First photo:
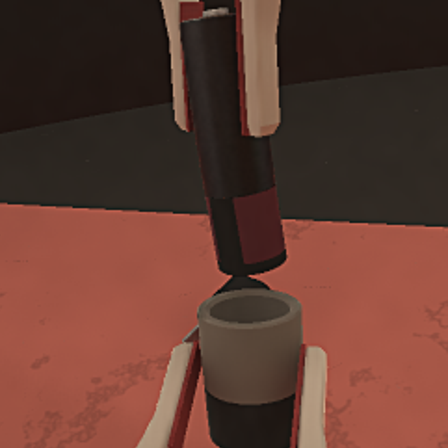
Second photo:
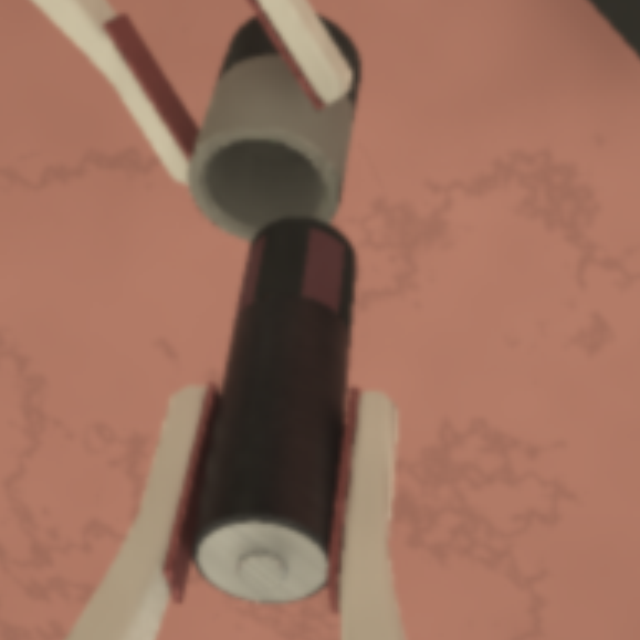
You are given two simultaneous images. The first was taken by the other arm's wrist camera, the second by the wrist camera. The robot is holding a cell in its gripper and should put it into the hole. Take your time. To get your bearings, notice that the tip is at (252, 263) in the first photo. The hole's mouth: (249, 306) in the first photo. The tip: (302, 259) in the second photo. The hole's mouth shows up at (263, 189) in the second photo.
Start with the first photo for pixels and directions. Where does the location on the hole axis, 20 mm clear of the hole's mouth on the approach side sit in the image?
(245, 206)
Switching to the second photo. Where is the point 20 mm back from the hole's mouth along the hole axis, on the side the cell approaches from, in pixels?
(237, 299)
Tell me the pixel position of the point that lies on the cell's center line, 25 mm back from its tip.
(284, 391)
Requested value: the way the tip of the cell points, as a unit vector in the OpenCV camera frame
[-0.03, -0.52, 0.85]
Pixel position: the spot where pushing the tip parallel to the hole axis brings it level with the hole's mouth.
(308, 228)
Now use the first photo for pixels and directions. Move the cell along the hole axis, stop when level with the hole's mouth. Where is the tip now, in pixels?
(254, 290)
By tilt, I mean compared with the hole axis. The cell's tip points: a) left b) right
b
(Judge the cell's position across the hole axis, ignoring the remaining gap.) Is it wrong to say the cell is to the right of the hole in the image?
No
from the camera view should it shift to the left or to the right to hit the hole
to the left
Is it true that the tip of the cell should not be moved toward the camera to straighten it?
No
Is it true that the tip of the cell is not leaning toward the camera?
Yes
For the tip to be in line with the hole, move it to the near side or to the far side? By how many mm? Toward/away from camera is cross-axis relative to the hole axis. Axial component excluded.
9 mm to the near side
